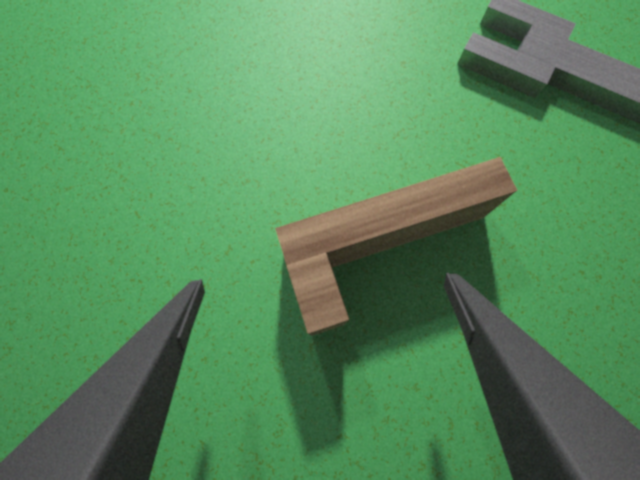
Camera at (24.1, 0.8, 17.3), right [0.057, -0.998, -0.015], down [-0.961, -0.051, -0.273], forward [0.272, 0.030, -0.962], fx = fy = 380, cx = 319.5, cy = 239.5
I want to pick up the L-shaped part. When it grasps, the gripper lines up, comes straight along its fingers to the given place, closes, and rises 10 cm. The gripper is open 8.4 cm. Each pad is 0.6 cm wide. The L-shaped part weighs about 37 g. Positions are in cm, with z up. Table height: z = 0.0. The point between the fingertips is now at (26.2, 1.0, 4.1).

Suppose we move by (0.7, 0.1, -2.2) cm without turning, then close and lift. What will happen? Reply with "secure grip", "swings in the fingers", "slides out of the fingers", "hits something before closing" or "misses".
secure grip

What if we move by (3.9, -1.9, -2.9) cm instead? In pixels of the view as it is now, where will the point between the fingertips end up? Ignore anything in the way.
(371, 208)

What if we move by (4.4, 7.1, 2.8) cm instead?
(106, 116)

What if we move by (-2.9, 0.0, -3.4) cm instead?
(320, 364)
